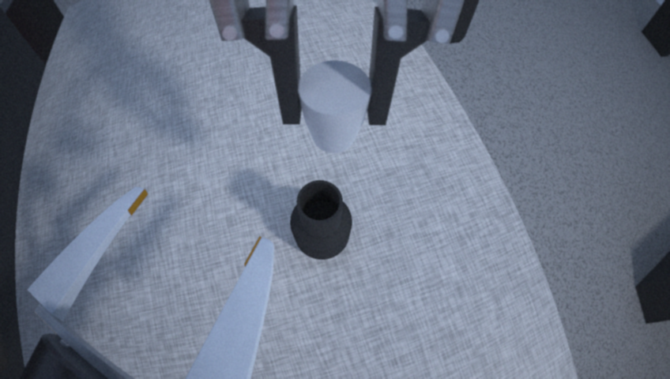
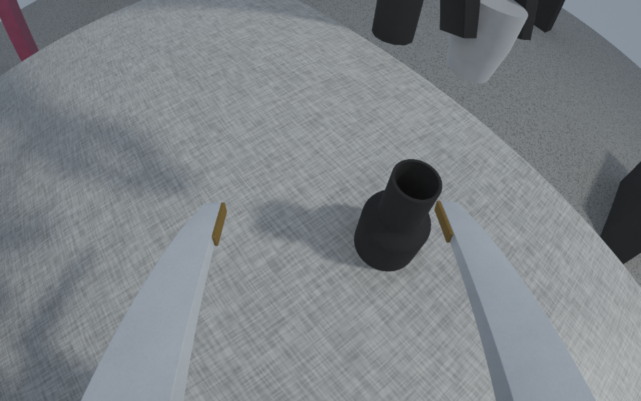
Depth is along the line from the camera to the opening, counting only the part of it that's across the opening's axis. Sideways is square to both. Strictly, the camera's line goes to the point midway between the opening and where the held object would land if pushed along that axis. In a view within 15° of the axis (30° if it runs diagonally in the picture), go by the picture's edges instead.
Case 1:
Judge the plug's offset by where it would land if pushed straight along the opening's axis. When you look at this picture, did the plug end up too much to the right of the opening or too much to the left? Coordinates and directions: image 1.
right
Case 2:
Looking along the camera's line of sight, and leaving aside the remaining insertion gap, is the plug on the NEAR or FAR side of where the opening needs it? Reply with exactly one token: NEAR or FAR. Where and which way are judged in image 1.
FAR
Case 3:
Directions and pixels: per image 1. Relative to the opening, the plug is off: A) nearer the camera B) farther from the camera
B
